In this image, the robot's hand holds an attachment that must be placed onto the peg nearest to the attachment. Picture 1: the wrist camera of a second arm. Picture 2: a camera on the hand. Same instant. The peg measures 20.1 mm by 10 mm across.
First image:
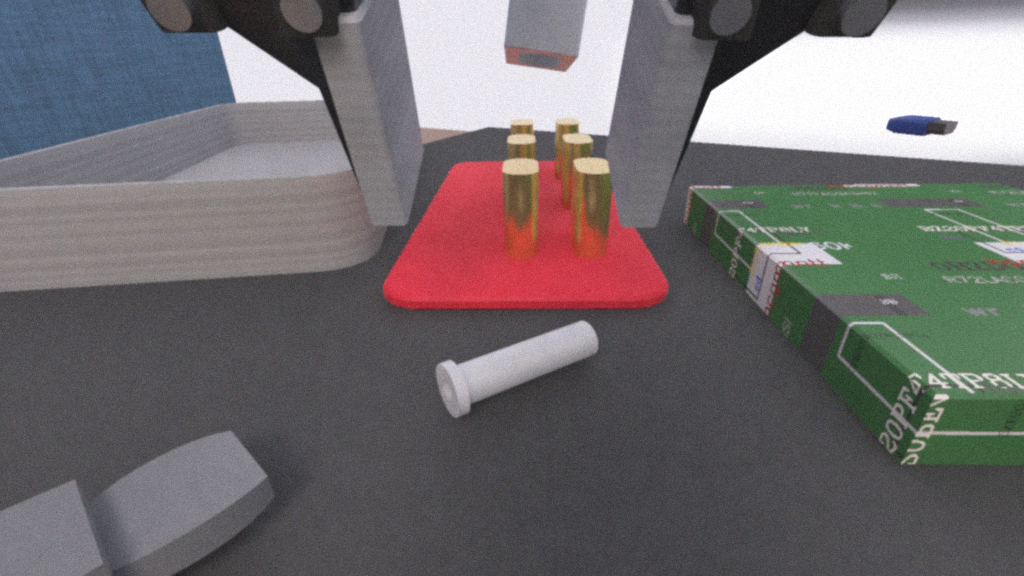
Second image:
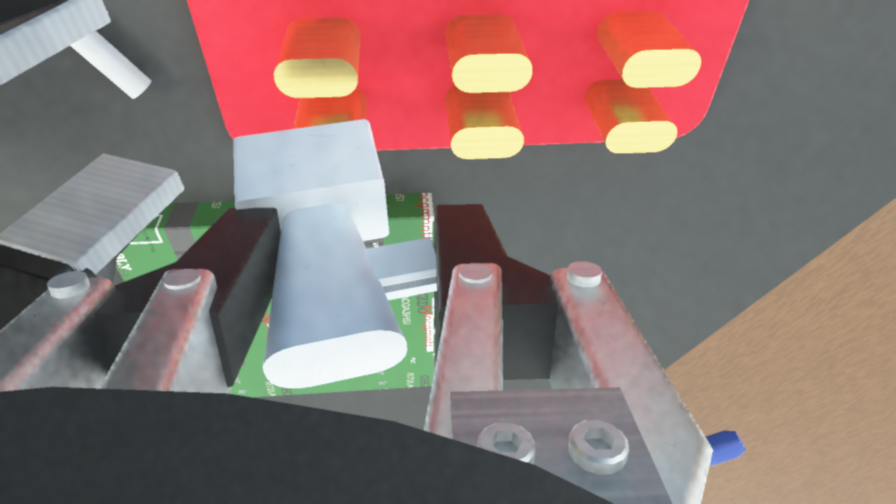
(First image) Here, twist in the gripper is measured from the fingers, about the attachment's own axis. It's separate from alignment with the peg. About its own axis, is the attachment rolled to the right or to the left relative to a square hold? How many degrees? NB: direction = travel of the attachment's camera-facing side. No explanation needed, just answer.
1° left

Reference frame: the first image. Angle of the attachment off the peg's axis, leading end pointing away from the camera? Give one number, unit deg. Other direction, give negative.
-10

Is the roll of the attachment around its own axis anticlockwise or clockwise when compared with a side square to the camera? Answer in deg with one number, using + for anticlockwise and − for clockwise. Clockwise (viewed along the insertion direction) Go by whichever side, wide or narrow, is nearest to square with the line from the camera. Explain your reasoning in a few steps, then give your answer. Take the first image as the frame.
Across its leading end, its midline runs from (504, 55) to (572, 65)
Square to the camera, that would run from (504, 56) to (572, 65)
So it's rolled about 2° anticlockwise
Final answer: +2

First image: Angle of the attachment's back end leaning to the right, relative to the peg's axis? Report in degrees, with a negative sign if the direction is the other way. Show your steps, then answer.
Leading end at (538, 60)
10 mm back along its center line: (544, 17)
If it were straight, that would be at (538, 15)
The difference has a component of 5.7 px to the right
At about 4.02 px/mm, that's 5.7 / 4.02 = 1.4 mm
Its back end leans asin(1.4 / 10) = 8° that way, so its leading end points to the left
Final answer: +8

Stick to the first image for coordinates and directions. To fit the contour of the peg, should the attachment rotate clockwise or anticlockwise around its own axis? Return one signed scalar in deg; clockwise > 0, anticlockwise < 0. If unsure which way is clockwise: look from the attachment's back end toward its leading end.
+1

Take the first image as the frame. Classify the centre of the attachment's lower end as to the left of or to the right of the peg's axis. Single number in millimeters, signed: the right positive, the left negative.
+4.8
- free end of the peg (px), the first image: (520, 166)
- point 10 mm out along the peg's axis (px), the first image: (520, 129)
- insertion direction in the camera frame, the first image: [0.02, 0.89, 0.46]
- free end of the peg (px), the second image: (316, 78)
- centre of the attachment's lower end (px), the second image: (308, 158)
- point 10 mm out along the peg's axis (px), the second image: (312, 99)
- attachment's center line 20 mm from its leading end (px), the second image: (318, 228)
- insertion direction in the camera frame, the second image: [-0.08, -0.70, 0.71]
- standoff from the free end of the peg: 26.8 mm
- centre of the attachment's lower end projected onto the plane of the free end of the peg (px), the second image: (319, 96)
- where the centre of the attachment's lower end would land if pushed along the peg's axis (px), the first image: (537, 165)
